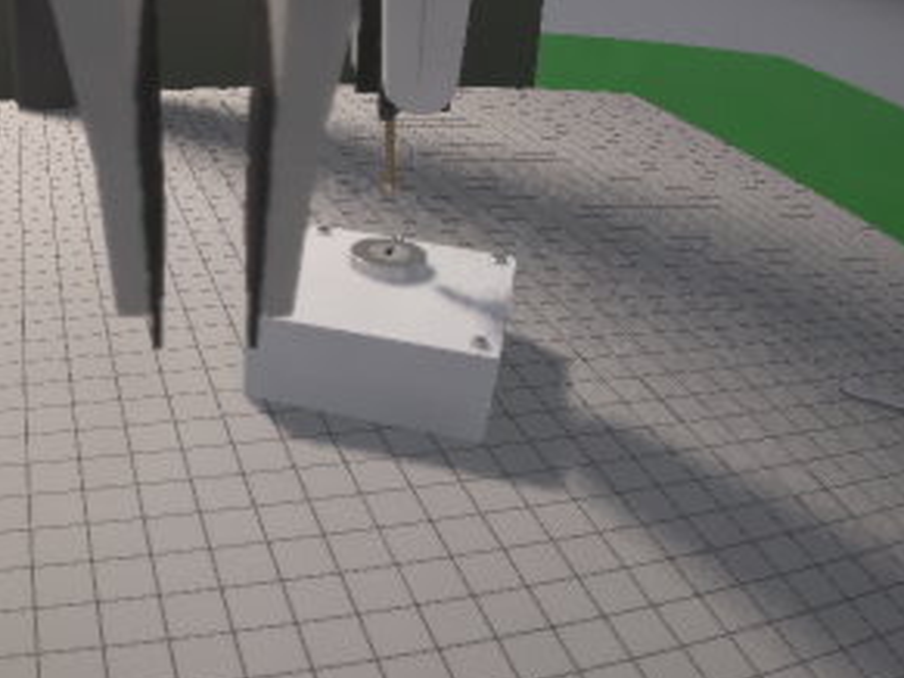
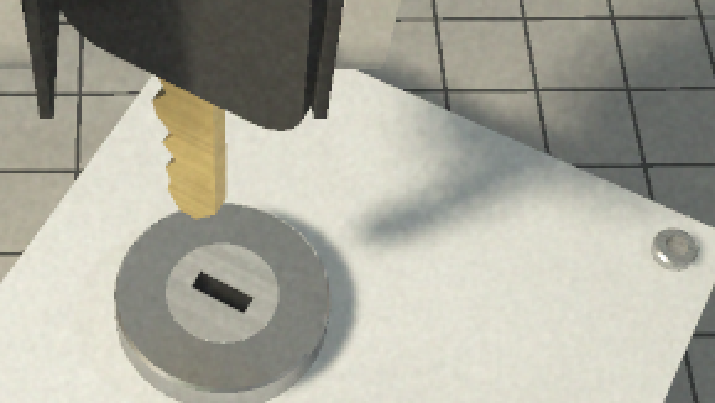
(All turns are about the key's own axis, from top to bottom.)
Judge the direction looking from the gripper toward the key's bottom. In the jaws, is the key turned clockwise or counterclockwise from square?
clockwise
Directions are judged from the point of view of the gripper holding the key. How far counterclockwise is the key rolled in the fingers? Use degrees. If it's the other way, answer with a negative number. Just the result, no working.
-31
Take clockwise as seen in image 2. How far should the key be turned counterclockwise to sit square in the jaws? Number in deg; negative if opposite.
+31
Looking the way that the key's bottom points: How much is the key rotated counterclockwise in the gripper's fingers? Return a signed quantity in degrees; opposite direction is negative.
-31
